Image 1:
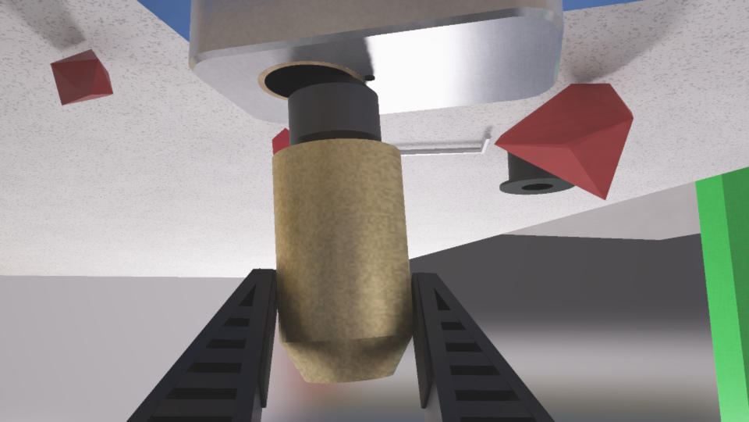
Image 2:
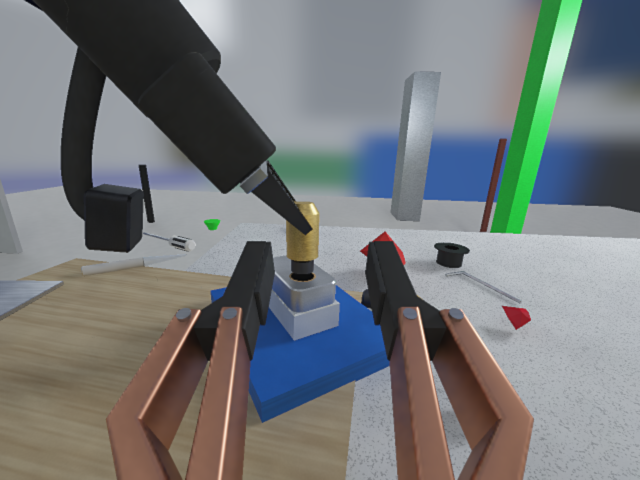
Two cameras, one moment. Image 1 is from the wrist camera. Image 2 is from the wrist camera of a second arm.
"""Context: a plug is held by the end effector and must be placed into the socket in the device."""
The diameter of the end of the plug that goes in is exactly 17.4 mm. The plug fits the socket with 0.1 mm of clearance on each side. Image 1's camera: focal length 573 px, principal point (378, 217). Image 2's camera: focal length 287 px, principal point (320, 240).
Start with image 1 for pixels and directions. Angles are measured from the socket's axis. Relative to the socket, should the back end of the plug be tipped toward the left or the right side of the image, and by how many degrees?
Toward the left side, 3 degrees

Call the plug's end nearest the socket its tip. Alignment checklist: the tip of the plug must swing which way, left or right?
right

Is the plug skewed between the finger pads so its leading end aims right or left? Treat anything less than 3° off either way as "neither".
left

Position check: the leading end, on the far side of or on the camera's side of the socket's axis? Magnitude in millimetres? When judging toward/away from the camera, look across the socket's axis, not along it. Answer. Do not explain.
far side, 0.3 mm

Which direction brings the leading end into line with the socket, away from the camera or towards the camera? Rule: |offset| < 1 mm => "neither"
neither

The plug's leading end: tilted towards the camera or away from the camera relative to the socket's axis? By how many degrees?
0°

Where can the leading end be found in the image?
(332, 87)

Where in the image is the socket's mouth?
(311, 84)

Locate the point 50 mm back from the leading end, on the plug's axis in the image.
(348, 353)

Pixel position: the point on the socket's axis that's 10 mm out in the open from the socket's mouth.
(310, 134)

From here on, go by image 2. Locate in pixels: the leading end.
(302, 273)

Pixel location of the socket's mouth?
(302, 276)

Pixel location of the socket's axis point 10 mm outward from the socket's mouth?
(302, 263)

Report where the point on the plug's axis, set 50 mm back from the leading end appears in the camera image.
(302, 208)

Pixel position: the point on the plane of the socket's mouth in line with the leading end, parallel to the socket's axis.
(302, 273)

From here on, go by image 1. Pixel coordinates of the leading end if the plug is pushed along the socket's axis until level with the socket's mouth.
(332, 85)
